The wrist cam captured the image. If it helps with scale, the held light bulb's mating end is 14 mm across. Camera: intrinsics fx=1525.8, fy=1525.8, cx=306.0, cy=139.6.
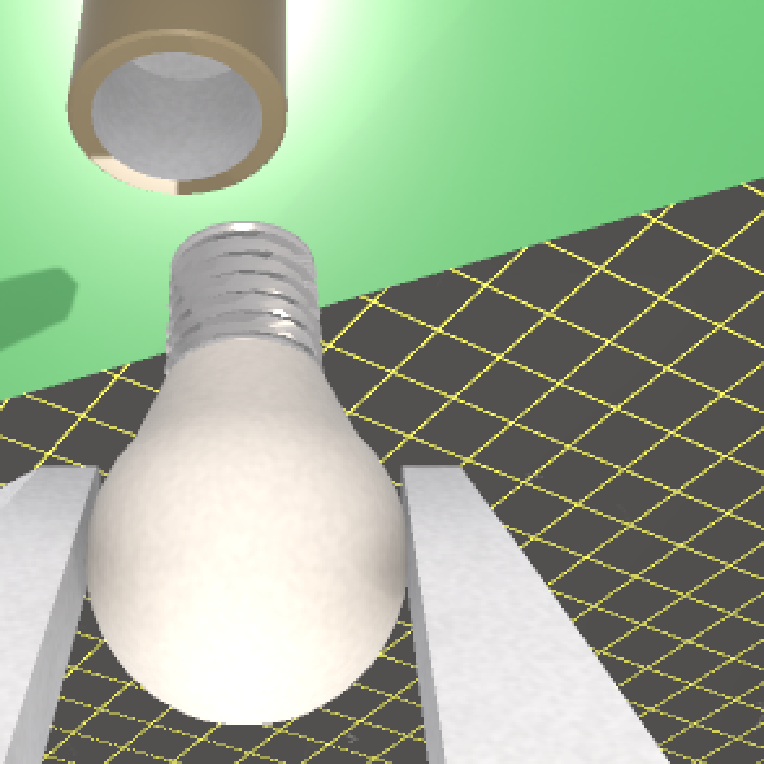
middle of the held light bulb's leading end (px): (242, 266)
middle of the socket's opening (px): (177, 118)
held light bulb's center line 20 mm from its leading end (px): (246, 448)
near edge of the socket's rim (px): (179, 52)
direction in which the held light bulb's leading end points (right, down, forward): [-0.04, -0.70, 0.71]
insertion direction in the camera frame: [-0.01, -0.67, 0.74]
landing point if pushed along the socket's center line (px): (243, 254)
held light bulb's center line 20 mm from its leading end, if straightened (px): (238, 442)
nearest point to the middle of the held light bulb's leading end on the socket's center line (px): (176, 130)
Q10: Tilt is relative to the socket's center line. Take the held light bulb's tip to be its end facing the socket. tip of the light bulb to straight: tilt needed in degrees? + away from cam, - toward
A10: +2°
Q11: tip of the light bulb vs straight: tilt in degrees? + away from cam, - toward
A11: -2°
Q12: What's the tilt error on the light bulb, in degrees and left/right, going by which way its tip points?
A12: 2° left
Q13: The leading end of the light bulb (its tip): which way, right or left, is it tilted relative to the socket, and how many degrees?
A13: Left, 2°
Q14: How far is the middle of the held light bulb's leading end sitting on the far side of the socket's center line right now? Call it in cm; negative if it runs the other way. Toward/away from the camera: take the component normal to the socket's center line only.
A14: +1.66
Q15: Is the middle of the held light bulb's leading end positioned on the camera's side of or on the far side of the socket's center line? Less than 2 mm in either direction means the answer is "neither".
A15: far side
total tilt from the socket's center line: 3 deg
